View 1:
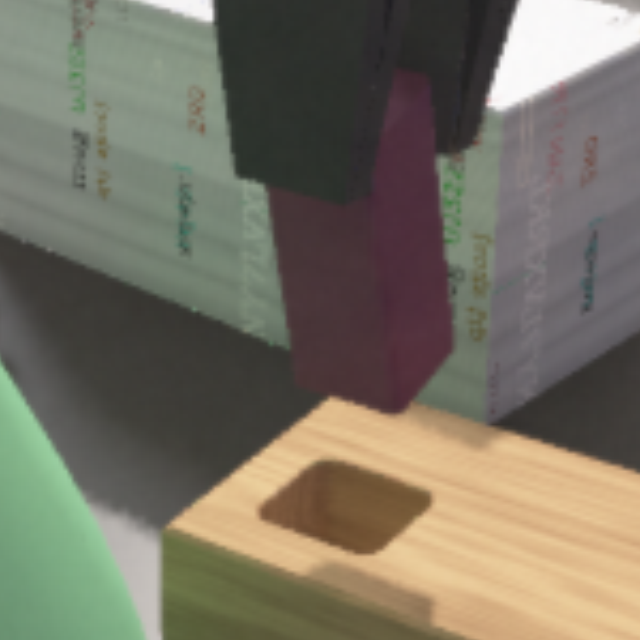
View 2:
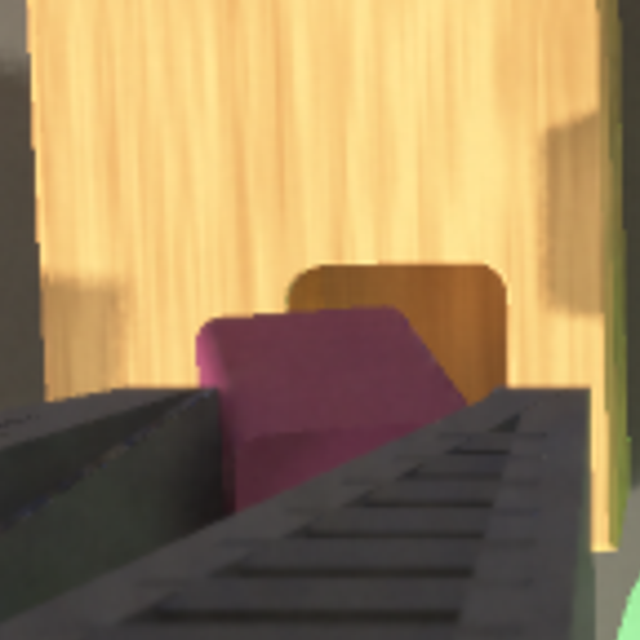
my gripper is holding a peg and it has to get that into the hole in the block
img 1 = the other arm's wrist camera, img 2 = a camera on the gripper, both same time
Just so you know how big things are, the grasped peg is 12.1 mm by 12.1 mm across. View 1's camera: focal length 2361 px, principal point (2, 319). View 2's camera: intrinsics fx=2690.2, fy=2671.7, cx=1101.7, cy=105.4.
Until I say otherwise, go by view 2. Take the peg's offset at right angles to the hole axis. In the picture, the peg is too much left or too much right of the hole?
Too much left

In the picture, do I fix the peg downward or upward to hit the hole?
Fix it downward in the picture.

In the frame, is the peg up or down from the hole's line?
It's up from the line in the frame.

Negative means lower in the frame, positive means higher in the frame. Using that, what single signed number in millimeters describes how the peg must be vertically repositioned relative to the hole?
-0.7 mm

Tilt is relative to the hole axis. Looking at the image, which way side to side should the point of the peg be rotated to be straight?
Right

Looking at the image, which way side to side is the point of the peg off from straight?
Left
